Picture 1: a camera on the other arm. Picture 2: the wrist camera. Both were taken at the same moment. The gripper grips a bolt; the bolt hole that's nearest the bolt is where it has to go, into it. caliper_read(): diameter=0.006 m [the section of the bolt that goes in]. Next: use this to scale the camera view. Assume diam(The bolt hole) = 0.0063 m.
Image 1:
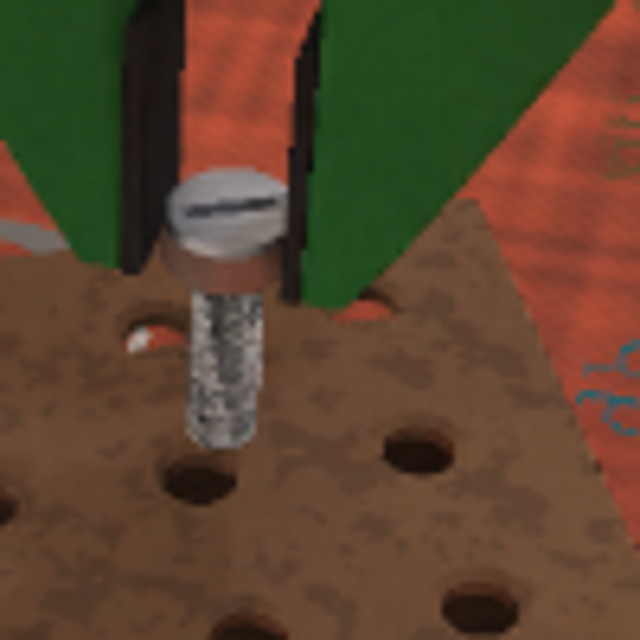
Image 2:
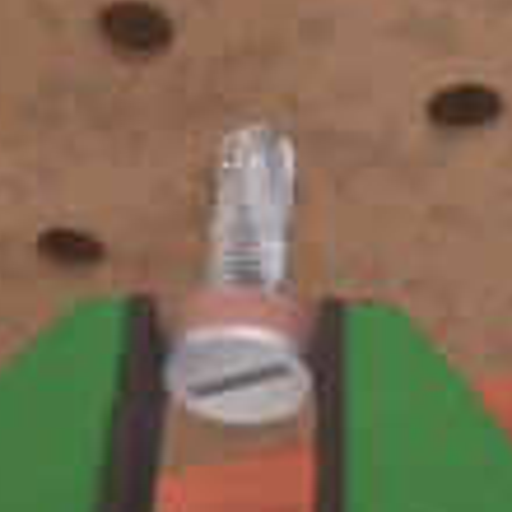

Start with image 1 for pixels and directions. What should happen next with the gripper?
Move the bolt 1.6 mm to the left and 5.4 mm toward the viewer. Then slide it straight in.
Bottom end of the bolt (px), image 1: [220, 428]
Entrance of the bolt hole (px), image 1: [200, 471]
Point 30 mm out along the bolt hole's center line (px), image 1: [212, 189]
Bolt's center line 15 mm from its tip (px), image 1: [227, 296]
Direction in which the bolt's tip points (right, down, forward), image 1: [0.07, 0.65, 0.76]
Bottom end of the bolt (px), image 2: [257, 150]
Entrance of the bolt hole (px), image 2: [257, 197]
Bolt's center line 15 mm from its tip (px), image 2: [245, 286]
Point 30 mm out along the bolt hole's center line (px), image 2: [233, 486]
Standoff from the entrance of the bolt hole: 0.2 mm
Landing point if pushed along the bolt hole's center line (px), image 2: [257, 149]
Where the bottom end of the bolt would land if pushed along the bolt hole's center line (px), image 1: [220, 429]
